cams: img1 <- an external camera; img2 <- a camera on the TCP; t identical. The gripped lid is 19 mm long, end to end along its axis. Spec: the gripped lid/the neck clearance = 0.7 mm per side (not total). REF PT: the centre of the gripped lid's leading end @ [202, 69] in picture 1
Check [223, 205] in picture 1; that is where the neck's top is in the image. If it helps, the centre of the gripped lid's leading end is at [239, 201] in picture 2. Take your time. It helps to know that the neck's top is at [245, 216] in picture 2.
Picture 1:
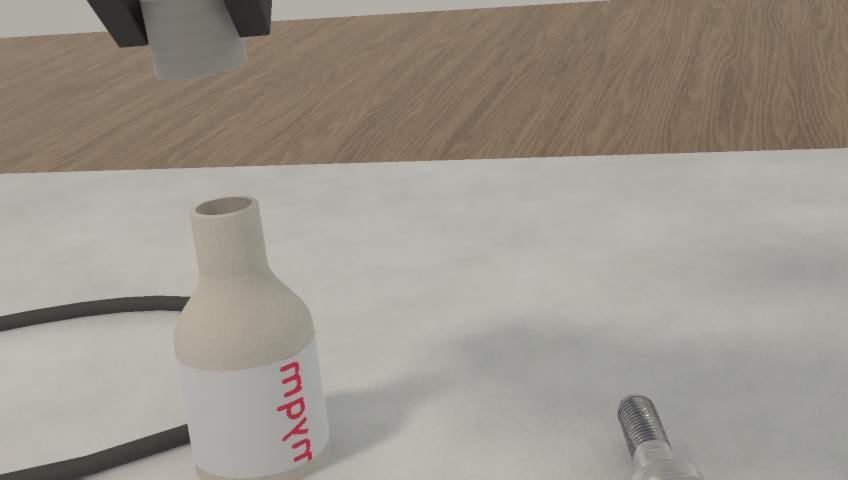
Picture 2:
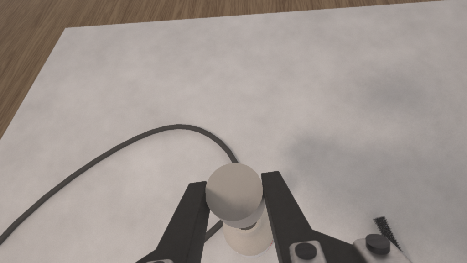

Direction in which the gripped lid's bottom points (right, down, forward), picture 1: [0.15, 0.94, 0.32]
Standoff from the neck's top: 35.2 mm

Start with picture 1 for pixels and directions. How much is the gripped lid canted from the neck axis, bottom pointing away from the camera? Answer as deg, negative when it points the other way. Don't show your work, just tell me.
-1
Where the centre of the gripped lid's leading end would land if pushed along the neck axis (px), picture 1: [223, 205]
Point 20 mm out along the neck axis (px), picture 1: [211, 129]
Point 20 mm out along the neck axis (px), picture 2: [242, 209]

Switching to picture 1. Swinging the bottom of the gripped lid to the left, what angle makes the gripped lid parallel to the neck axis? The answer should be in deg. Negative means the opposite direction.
+2
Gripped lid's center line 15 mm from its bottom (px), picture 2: [234, 193]
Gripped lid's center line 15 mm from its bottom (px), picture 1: [189, 8]
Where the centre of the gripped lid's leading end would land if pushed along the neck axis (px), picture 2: [245, 216]
